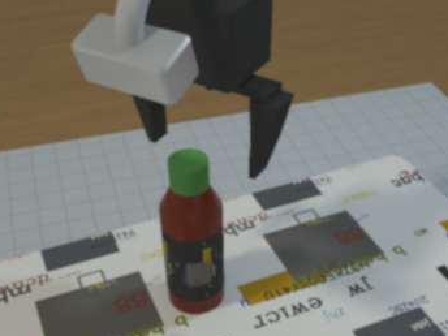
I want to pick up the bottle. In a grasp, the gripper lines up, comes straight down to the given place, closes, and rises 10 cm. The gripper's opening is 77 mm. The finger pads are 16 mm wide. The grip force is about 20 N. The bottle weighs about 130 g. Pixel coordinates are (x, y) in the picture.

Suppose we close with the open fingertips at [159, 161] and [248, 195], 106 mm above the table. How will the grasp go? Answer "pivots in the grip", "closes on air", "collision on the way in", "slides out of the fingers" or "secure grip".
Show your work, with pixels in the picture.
Way in: clear.
The fingers overlap it by 25 mm from their tips.
They meet a corner or a slope.
That's too steep for friction to hold.
Answer: slides out of the fingers
